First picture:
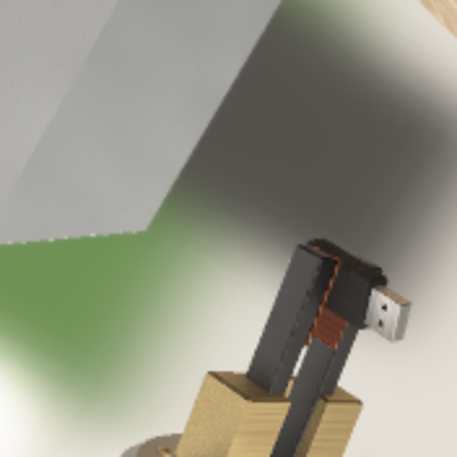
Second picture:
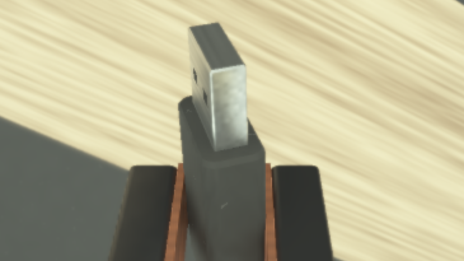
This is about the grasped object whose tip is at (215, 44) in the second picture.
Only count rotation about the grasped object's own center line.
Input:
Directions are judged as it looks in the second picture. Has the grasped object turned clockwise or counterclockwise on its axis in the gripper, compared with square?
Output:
Counterclockwise
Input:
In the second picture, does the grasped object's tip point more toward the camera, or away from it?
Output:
Toward
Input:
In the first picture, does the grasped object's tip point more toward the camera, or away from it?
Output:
Toward
